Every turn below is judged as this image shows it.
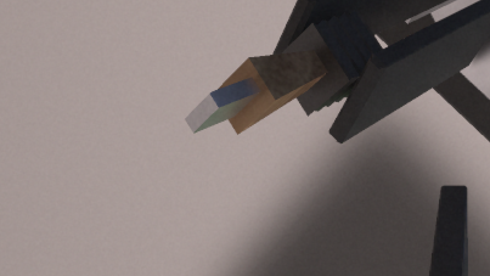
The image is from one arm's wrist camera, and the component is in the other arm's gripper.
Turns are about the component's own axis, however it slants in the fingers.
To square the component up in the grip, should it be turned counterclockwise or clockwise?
counterclockwise

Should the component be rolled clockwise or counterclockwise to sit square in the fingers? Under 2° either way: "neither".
counterclockwise
